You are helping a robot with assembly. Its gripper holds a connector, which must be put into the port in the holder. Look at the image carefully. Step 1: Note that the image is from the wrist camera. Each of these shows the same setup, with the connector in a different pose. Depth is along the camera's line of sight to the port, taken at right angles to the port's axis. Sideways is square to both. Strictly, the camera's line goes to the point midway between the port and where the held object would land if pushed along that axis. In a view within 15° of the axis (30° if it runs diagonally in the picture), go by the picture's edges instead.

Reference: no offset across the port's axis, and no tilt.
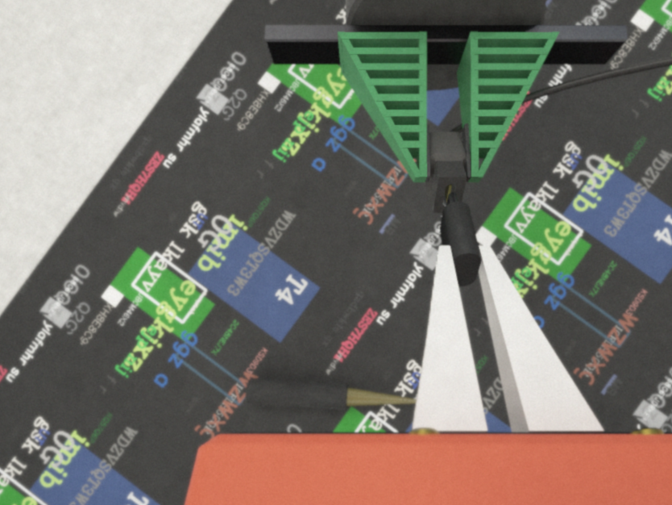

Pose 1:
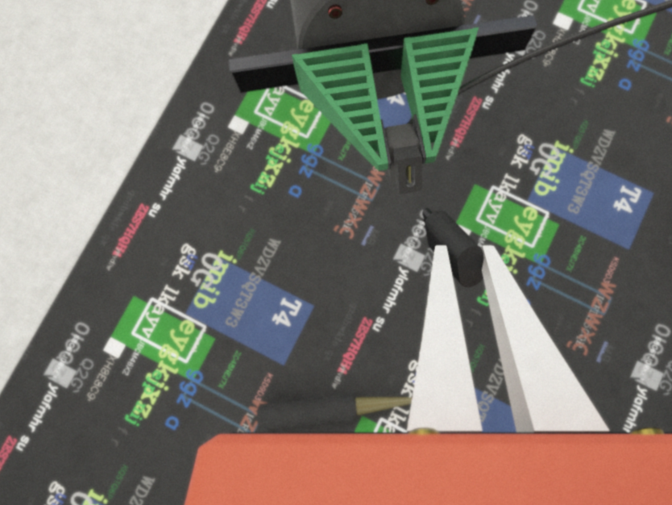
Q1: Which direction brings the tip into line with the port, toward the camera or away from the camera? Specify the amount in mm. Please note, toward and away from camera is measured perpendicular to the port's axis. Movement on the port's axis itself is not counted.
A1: 0.0 mm
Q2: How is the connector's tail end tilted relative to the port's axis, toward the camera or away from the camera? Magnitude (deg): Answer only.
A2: 3.3 deg toward
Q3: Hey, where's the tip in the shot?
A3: (427, 218)

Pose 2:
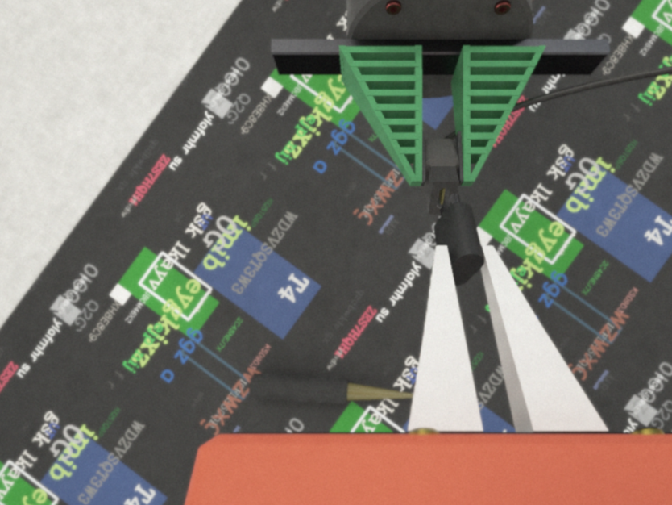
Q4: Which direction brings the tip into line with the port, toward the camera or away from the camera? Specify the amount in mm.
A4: 6.7 mm away
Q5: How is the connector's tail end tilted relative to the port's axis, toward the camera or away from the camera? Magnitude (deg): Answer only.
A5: 0.0 deg
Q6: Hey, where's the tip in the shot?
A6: (449, 202)

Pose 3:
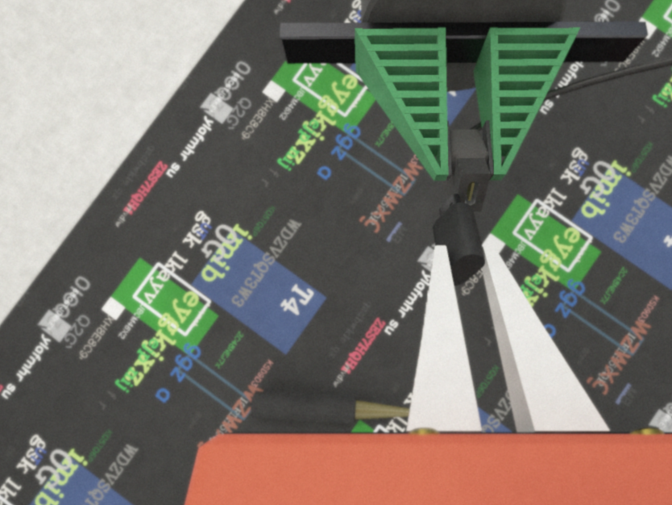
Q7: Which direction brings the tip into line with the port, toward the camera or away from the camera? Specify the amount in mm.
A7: 0.7 mm toward
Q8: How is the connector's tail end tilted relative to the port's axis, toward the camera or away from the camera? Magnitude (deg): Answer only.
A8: 1.6 deg away
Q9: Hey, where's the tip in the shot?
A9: (449, 202)

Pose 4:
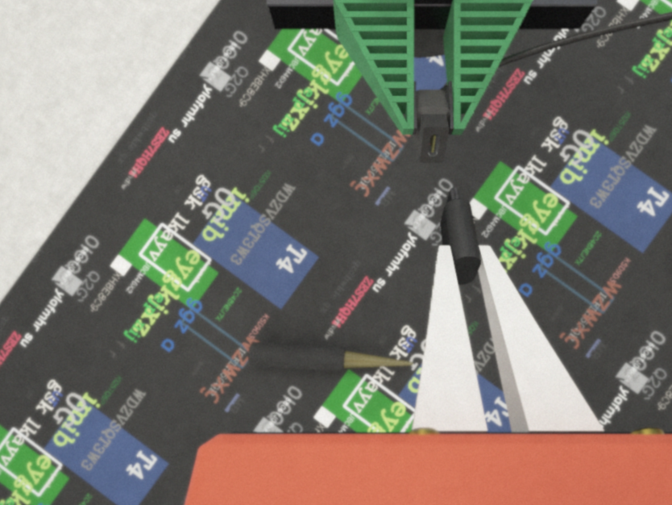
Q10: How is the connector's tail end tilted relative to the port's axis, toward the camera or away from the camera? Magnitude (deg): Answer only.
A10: 5.1 deg away
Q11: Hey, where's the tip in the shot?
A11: (451, 196)

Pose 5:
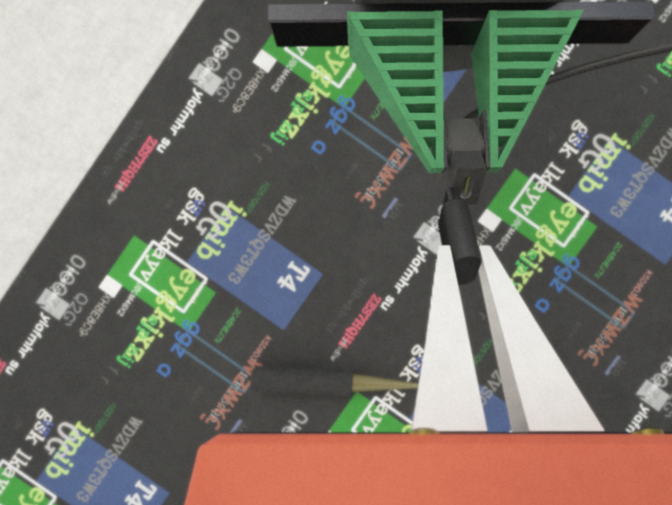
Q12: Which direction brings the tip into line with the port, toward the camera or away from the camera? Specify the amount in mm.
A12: 1.2 mm toward
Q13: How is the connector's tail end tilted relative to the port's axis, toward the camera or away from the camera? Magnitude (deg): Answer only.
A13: 3.6 deg away
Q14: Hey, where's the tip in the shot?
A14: (448, 196)

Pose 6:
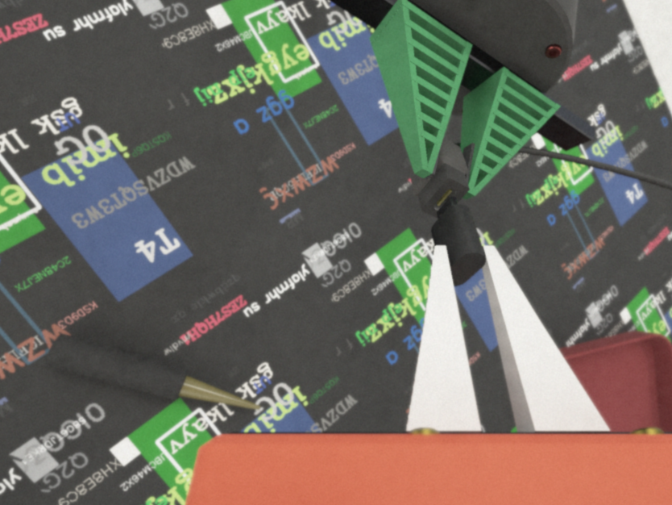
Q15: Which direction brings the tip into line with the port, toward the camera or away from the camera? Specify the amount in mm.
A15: 0.1 mm toward
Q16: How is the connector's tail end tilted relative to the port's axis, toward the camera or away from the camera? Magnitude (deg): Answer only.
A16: 0.0 deg
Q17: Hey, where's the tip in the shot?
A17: (446, 205)

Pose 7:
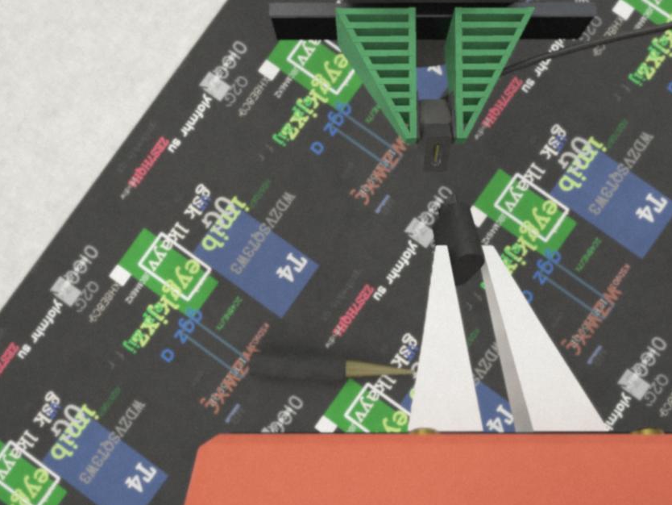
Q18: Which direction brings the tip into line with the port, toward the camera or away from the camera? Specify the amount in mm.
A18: 0.2 mm toward
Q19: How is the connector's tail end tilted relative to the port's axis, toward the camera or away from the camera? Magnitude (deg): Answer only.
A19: 0.0 deg
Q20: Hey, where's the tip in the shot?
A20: (447, 203)
